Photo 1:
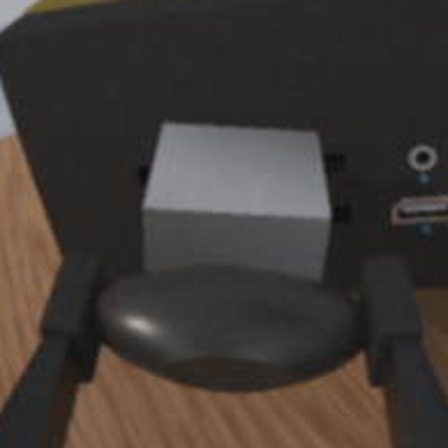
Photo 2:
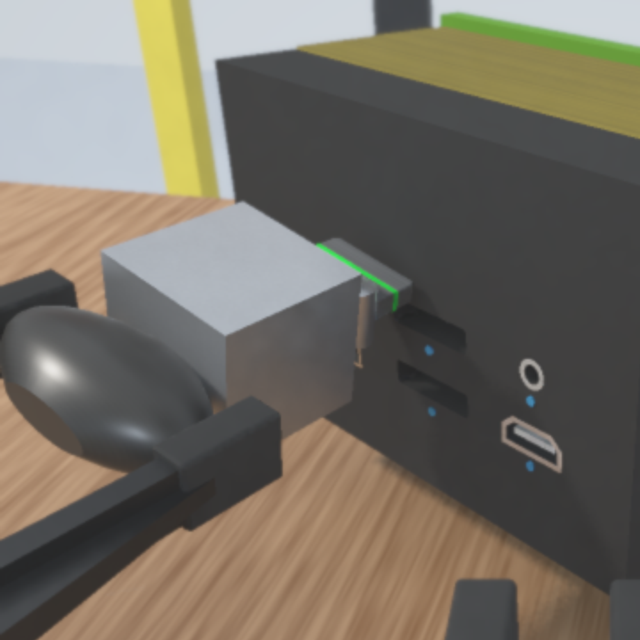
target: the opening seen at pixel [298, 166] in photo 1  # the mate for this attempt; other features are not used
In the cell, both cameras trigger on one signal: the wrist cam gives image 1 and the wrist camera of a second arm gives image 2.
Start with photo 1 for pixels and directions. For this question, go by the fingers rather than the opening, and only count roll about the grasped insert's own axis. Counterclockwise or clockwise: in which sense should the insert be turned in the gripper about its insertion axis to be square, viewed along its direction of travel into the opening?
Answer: Counterclockwise

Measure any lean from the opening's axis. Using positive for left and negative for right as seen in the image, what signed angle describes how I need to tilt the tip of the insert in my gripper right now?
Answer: -9°

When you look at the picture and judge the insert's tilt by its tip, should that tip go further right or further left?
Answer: The tip should go further right.

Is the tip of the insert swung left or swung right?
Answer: It's swung left.

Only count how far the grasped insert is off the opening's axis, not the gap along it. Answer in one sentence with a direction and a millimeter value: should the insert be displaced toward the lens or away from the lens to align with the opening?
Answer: It should be displaced 4 mm away from the lens.

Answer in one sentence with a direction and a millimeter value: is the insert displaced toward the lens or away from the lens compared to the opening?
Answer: It is displaced 4 mm toward the lens.

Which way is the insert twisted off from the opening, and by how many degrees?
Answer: Clockwise, 13°

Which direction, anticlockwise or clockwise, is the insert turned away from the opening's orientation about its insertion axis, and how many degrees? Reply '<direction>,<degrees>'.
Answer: clockwise,13

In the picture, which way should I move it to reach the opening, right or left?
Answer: right
